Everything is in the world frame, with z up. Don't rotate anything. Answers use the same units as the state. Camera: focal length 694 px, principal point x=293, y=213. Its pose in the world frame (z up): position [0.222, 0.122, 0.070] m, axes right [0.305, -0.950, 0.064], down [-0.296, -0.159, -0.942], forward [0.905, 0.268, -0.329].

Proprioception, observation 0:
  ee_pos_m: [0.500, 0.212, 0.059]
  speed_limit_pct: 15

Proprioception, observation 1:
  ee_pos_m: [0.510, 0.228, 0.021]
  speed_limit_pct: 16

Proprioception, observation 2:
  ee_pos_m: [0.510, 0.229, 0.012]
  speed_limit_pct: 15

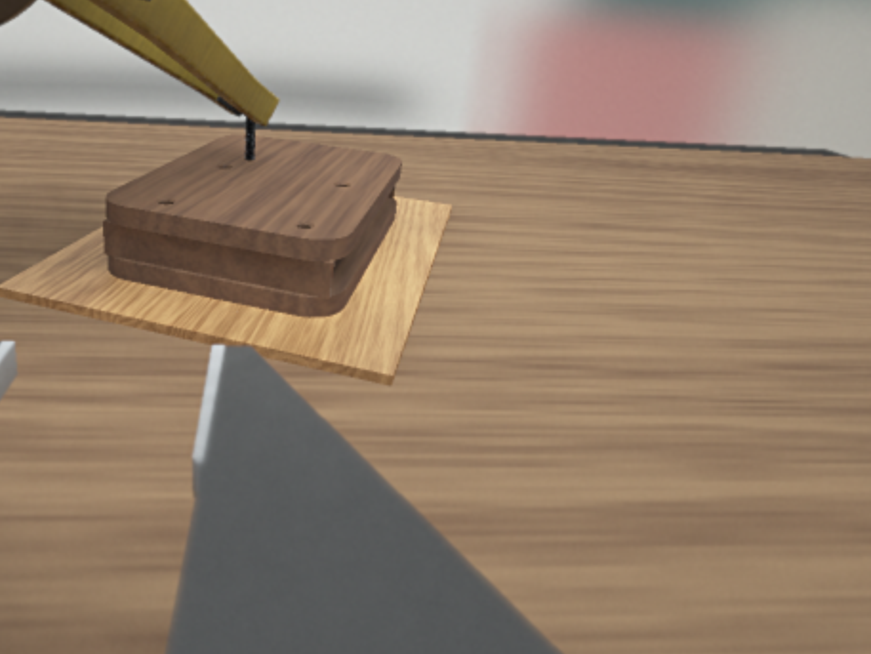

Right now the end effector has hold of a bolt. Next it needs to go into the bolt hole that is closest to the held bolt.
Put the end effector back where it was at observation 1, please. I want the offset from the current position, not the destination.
[0.000, -0.001, 0.009]
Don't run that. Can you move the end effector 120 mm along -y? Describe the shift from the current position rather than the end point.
[0.000, -0.120, 0.000]
